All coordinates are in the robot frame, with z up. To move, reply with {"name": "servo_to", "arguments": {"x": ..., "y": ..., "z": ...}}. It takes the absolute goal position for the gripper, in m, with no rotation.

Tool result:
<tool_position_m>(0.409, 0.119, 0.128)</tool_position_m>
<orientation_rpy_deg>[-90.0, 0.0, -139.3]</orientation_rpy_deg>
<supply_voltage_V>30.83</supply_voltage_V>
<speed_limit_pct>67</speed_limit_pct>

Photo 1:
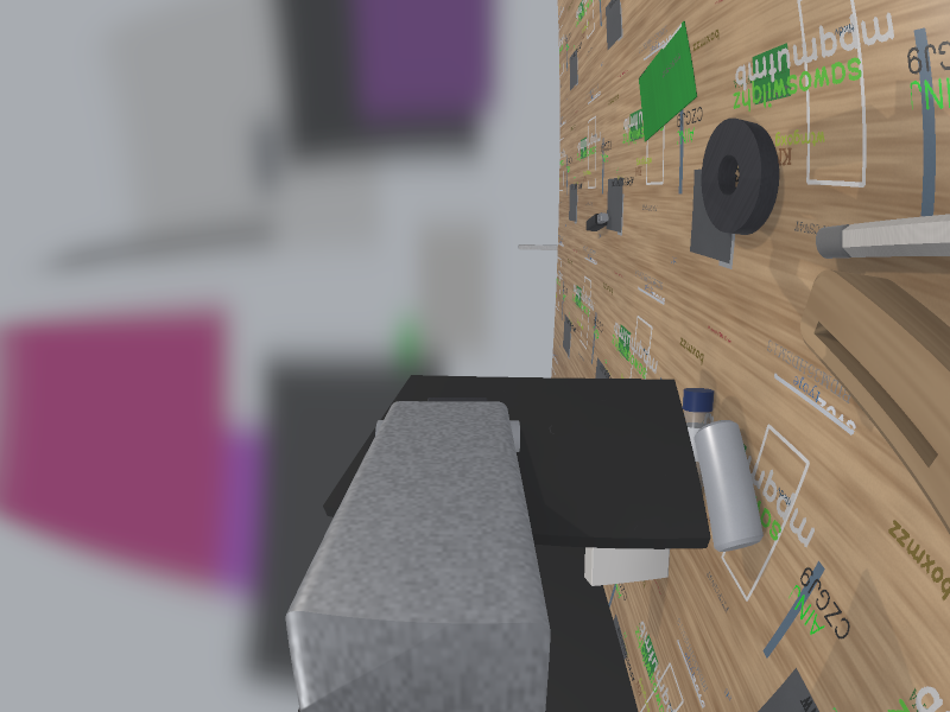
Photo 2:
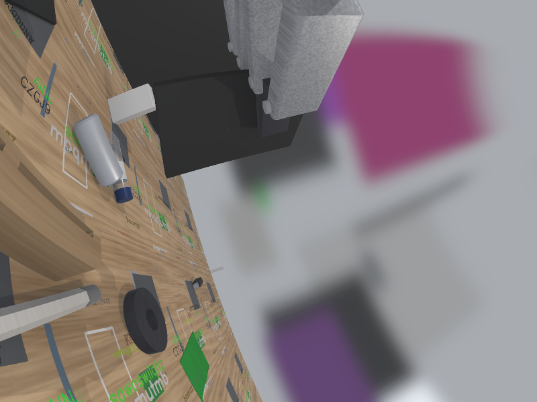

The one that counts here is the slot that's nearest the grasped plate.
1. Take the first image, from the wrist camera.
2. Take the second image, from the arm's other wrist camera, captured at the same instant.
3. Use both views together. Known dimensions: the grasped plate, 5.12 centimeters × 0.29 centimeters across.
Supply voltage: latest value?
30.83 V

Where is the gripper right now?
(0.409, 0.119, 0.128)
